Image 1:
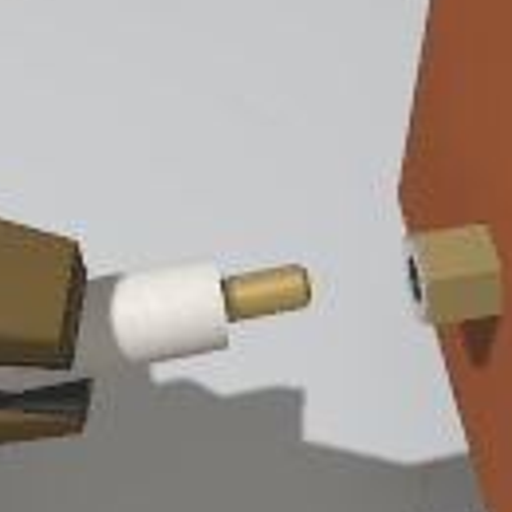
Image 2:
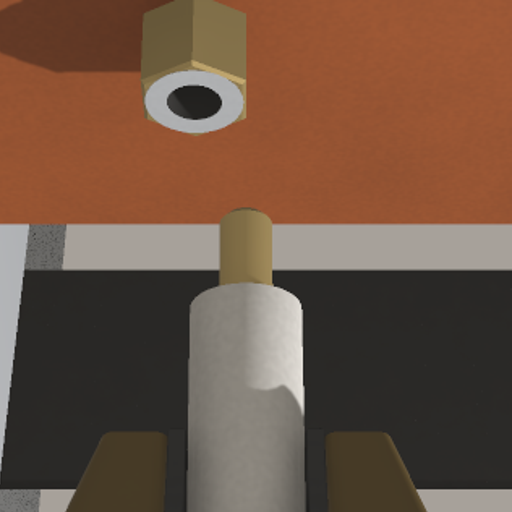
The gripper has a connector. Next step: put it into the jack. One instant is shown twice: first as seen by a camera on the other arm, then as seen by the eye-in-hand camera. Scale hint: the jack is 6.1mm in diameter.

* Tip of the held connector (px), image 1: (307, 284)
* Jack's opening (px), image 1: (414, 280)
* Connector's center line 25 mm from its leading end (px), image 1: (104, 324)
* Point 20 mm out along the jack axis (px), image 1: (259, 306)
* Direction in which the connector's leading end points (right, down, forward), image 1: [0.97, -0.17, 0.15]
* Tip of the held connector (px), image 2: (245, 217)
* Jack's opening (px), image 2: (194, 102)
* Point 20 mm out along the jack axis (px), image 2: (191, 258)
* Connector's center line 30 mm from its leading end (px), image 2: (246, 485)
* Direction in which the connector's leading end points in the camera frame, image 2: [0.00, -0.91, 0.41]
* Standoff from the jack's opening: 14.3 mm
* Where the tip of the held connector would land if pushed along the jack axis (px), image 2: (245, 107)
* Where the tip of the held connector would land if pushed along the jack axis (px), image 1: (421, 265)
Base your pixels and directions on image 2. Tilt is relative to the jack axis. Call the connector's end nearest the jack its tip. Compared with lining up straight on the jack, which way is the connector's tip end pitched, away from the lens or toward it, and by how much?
Toward the lens, 2°
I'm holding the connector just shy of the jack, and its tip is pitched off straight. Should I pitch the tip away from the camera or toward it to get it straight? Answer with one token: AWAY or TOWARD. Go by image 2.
AWAY
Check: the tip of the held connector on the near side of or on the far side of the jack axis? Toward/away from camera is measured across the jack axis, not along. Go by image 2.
Far side
